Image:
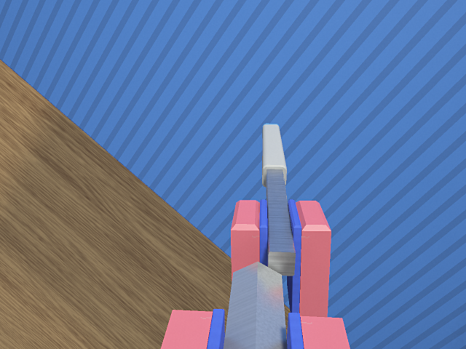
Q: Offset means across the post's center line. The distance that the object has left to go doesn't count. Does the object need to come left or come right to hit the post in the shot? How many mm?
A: Right, 6.0 mm

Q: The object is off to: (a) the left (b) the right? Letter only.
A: a

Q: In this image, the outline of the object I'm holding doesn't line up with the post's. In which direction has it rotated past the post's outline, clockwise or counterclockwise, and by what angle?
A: Counterclockwise, 30°.

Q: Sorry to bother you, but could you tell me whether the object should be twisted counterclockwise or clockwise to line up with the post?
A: Clockwise

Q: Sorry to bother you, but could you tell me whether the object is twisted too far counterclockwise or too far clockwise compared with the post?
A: Counterclockwise

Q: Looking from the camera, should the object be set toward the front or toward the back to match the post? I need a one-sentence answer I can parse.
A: It should be set toward the front.

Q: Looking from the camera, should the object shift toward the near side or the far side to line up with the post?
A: Near side

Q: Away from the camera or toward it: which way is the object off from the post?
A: away
